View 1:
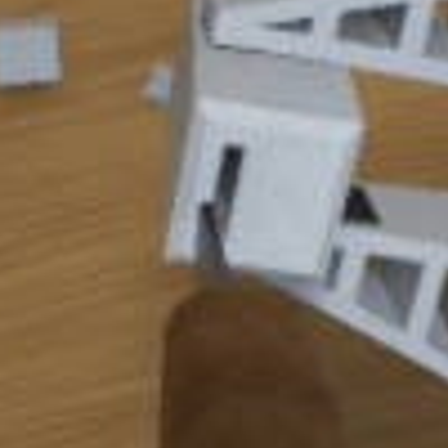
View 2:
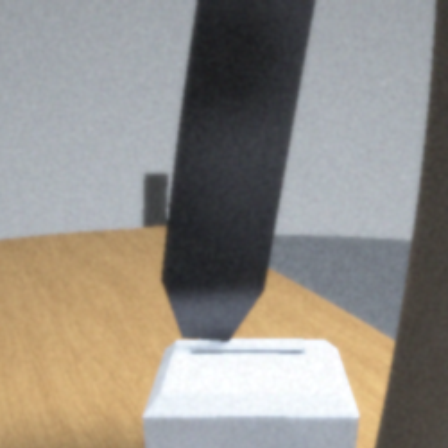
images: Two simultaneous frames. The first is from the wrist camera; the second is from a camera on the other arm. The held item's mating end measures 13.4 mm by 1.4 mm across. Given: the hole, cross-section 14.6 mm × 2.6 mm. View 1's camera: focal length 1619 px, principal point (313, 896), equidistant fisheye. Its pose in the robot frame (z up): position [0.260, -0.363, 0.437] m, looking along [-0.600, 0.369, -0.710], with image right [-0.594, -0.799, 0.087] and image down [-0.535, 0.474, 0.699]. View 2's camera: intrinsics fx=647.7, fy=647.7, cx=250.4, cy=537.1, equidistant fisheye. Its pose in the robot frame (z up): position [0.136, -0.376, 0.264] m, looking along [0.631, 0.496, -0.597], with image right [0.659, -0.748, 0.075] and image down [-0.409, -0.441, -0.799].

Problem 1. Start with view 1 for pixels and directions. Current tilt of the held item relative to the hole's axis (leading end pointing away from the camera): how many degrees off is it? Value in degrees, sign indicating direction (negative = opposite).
8
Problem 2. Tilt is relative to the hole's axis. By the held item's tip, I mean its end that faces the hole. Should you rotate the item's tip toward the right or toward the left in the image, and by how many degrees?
Toward the right, 3°
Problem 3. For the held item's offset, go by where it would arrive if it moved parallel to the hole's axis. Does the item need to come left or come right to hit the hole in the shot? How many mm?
Right, 3.5 mm
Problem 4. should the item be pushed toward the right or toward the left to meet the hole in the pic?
toward the right
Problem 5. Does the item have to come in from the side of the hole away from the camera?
Yes
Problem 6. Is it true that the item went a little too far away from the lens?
Yes
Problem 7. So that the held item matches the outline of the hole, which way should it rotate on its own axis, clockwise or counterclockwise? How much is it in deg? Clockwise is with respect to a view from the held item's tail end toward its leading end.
Clockwise, 6°
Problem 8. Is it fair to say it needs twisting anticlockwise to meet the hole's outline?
No
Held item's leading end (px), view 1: (198, 233)
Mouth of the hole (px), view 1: (224, 197)
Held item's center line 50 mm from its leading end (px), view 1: (228, 373)
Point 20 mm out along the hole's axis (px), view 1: (228, 264)
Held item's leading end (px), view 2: (205, 339)
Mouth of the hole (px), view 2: (246, 349)
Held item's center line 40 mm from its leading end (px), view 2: (249, 37)
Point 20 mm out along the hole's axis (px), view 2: (245, 197)
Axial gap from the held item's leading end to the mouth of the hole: 0.6 mm
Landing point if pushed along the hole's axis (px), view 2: (205, 343)
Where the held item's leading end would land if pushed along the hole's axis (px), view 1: (198, 231)
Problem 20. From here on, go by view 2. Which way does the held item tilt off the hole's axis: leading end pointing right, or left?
Left
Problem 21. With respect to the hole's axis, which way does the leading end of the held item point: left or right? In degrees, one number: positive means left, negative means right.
8
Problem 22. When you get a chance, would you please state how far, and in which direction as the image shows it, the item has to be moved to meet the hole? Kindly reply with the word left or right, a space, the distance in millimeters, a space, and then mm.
right 5.3 mm
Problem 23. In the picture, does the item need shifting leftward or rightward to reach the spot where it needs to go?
It needs shifting rightward.
